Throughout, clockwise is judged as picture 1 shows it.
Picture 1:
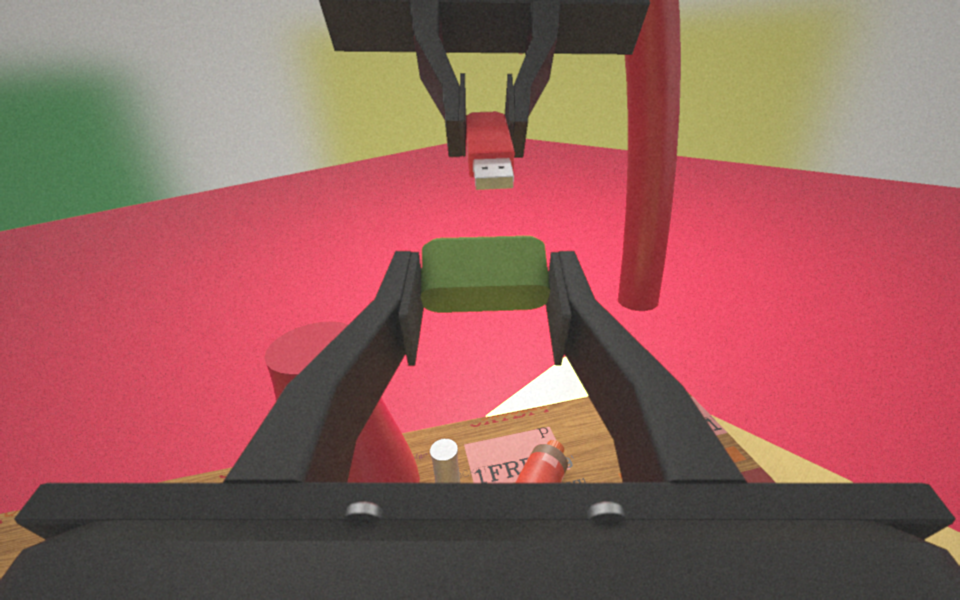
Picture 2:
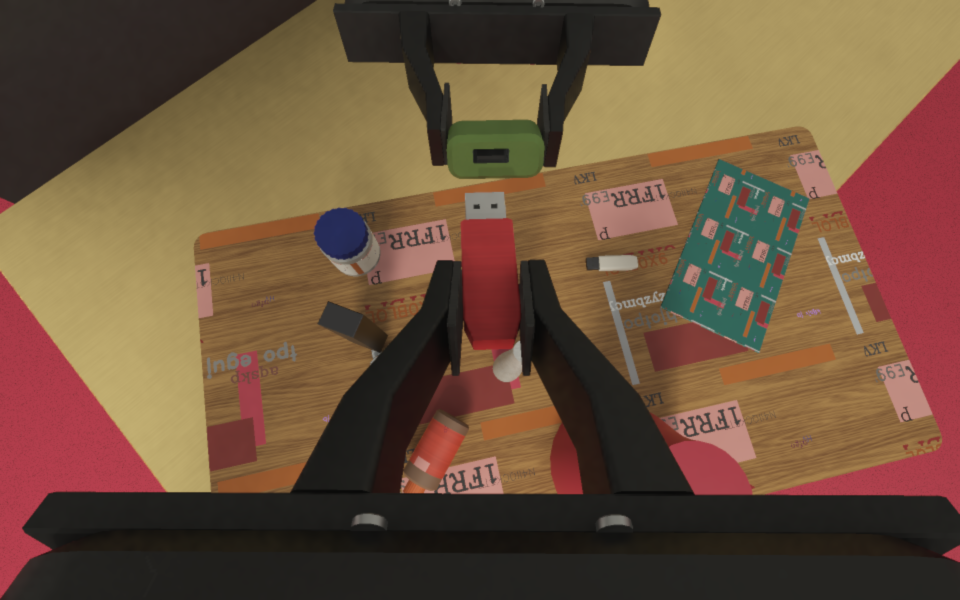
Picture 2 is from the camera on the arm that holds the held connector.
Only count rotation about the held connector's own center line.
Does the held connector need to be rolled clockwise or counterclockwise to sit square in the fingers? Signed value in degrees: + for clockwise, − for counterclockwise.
2
